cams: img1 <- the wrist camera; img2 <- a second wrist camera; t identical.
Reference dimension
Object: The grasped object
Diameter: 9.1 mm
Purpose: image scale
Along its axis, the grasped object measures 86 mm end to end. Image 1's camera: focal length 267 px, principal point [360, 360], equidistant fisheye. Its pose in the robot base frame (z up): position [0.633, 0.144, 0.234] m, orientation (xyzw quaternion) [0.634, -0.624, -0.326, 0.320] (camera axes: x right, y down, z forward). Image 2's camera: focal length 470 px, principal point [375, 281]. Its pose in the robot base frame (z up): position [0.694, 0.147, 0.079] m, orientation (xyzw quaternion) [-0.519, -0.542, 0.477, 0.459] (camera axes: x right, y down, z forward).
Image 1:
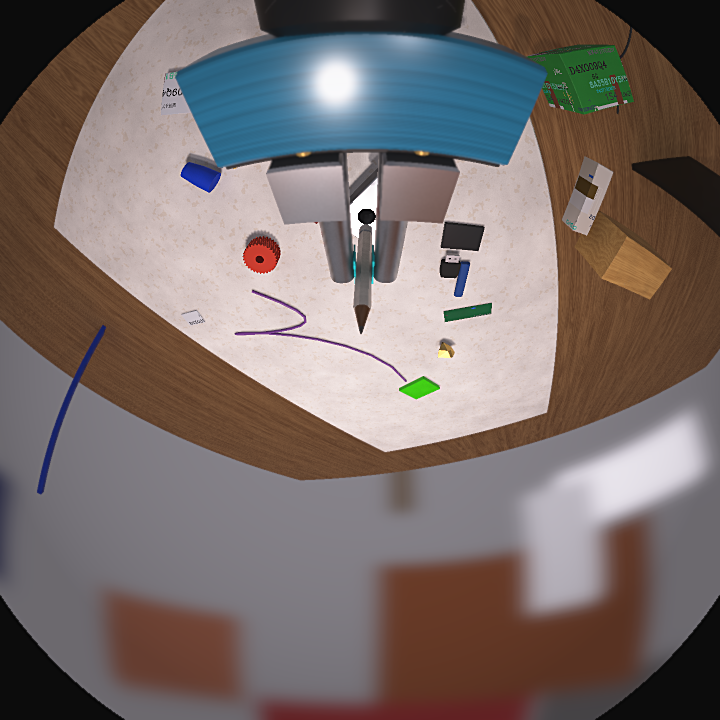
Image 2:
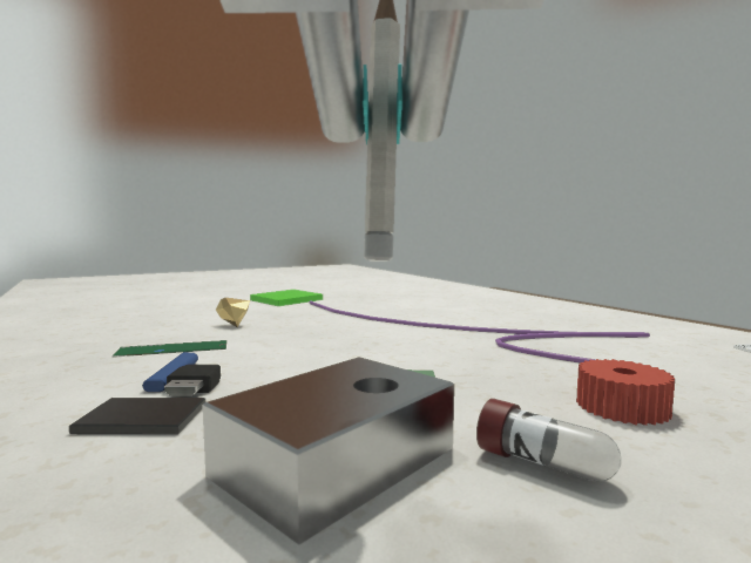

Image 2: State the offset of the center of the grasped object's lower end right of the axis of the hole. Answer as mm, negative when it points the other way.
1
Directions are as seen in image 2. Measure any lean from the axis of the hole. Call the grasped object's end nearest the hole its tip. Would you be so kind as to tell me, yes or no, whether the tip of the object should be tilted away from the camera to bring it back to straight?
Yes
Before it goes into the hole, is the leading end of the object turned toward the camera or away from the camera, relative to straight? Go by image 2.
toward
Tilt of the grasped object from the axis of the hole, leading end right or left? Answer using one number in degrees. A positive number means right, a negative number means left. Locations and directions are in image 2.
-2
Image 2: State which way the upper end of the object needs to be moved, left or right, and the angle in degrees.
Left, 2 degrees
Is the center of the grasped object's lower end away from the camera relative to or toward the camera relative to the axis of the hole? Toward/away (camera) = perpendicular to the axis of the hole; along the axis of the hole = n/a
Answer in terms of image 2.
Toward
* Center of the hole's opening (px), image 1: [366, 216]
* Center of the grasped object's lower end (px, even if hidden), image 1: [365, 228]
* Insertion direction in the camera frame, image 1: [0.02, -0.81, 0.58]
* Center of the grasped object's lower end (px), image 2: [378, 260]
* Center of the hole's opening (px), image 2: [375, 385]
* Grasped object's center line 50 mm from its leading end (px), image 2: [383, 97]
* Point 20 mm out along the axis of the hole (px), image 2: [376, 327]
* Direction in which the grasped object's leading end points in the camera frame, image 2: [-0.03, 1.00, 0.01]
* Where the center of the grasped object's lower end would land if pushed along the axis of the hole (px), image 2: [377, 395]
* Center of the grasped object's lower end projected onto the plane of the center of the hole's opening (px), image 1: [365, 206]
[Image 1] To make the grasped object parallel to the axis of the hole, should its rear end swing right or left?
Right
